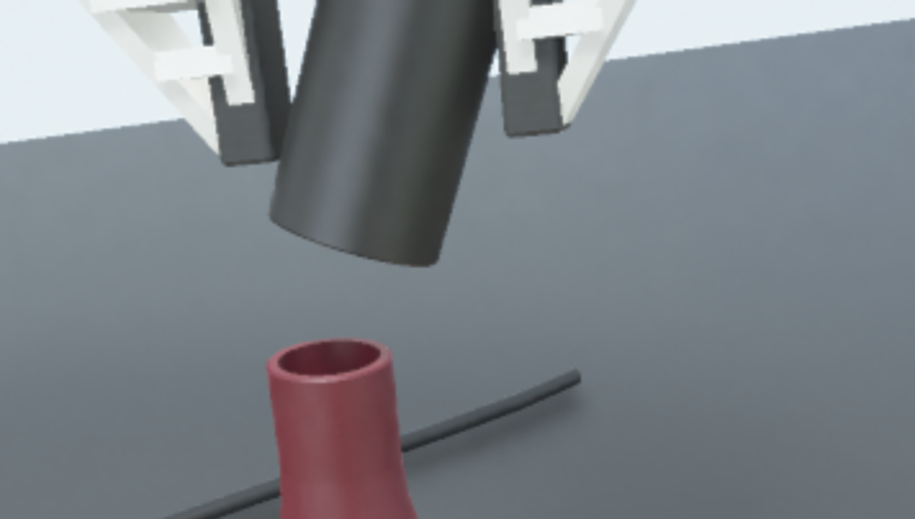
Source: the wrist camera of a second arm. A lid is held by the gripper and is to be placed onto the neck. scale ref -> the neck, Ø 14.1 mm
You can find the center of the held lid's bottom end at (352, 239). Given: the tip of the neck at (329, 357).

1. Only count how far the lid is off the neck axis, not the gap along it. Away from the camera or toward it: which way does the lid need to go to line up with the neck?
toward
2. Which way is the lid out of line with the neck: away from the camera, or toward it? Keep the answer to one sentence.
It is out of line away from the camera.
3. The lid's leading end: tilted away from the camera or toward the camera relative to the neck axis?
toward
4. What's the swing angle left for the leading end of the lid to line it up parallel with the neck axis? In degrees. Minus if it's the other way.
-20
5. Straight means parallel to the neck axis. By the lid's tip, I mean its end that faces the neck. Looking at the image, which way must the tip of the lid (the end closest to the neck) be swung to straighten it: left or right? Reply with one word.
right
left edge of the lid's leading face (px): (266, 215)
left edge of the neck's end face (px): (265, 363)
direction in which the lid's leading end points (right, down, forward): [-0.28, 0.88, 0.38]
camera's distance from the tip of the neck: 16.3 cm
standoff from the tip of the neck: 11.8 mm
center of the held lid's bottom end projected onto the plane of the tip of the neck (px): (363, 343)
